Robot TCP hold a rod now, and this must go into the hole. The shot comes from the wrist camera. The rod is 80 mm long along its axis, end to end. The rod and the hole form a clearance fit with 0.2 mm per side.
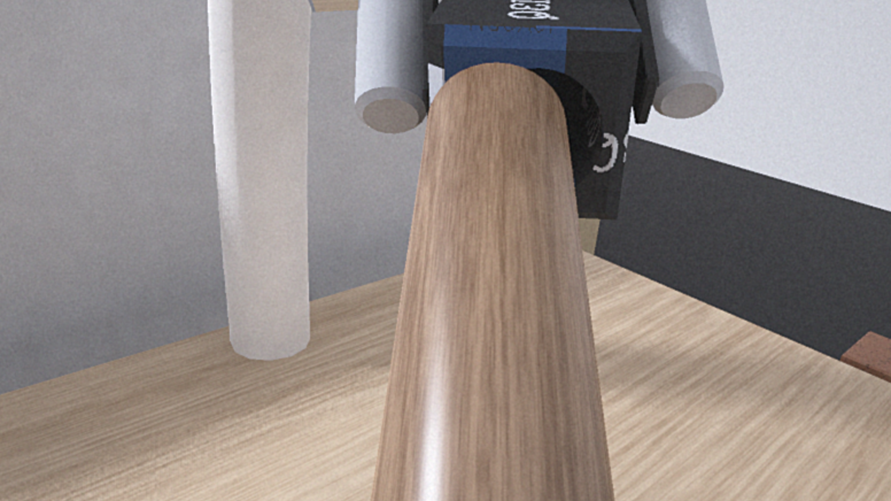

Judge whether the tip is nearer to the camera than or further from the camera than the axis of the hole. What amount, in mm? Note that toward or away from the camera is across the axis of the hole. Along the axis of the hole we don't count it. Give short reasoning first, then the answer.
Tip at (496, 129), hole at (536, 136)
Gap along the axis ≈ 4.0 mm
Pushed straight in, it lands at (498, 120)
Its miss has a component of 12.1 px nearer to the camera
Scale that way ≈ 6.27 px/mm
Offset = 12.1 / 6.27 = 1.9 mm
Final answer: 1.9 mm nearer

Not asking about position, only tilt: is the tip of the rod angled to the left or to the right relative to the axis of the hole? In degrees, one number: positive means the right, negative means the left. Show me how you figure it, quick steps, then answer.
Tip at (496, 129)
50 mm back along its center line: (494, 394)
If it were straight, that would be at (459, 330)
The difference has a component of 40.5 px to the right
At about 10.62 px/mm, that's 40.5 / 10.62 = 3.8 mm
Its back end leans asin(3.8 / 50) = 4° that way, so its tip points to the left
Final answer: -4

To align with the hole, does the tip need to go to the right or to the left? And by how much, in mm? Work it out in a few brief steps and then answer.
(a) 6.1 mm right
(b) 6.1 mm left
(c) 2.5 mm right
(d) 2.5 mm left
Tip at (496, 129), hole at (536, 136)
Gap along the axis ≈ 4.0 mm
Pushed straight in, it lands at (498, 120)
Its miss has a component of 39.6 px to the left
Scale that way ≈ 6.45 px/mm
Offset = 39.6 / 6.45 = 6.1 mm
Final answer: a

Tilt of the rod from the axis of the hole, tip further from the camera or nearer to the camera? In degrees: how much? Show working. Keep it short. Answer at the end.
If it were straight, the rod would be seen about 21° from end-on
It's seen about 30° from end-on
Its back end leans 30 - 21 = 9° further from the camera, so its tip points nearer to the camera
Final answer: 9° nearer
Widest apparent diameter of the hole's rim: 134 px
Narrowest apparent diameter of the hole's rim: 129 px
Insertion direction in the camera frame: [0.05, -0.58, 0.81]
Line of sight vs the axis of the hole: 21°
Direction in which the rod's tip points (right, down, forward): [-0.01, -0.71, 0.70]
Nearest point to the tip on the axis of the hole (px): (535, 146)
